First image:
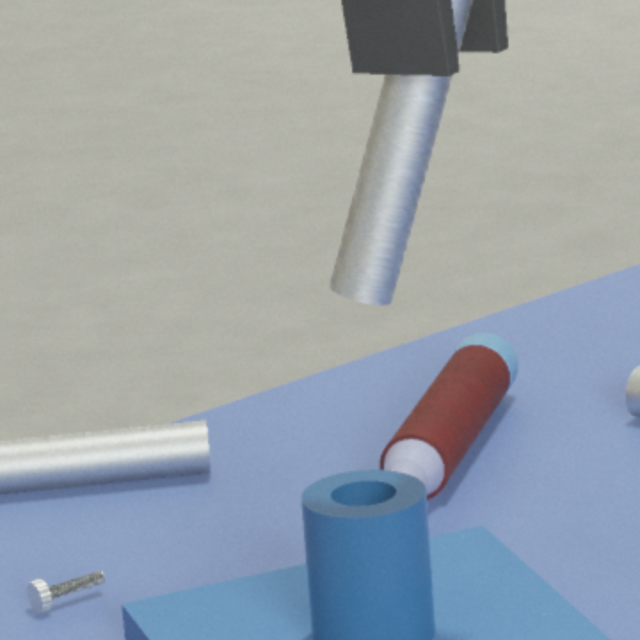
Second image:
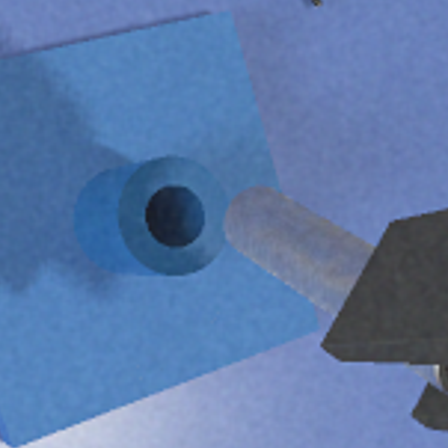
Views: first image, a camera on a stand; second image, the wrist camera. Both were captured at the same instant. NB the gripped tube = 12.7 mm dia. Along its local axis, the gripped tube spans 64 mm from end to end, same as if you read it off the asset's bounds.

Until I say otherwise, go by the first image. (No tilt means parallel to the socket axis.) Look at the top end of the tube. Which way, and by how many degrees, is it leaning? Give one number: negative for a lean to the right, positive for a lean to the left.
-18°
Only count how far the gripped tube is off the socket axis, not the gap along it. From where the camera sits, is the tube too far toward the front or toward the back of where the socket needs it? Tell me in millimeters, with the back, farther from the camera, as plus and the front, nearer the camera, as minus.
-1.4 mm
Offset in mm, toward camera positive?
1.4 mm
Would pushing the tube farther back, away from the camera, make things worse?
No
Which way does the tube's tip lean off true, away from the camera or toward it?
Toward
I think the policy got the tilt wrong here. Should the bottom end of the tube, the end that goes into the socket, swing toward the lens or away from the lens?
away
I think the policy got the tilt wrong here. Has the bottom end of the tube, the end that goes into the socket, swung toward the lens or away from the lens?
toward
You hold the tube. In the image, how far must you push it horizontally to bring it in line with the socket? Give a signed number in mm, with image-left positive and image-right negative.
+2.3 mm
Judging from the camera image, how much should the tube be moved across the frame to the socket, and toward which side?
2.3 mm toward the left
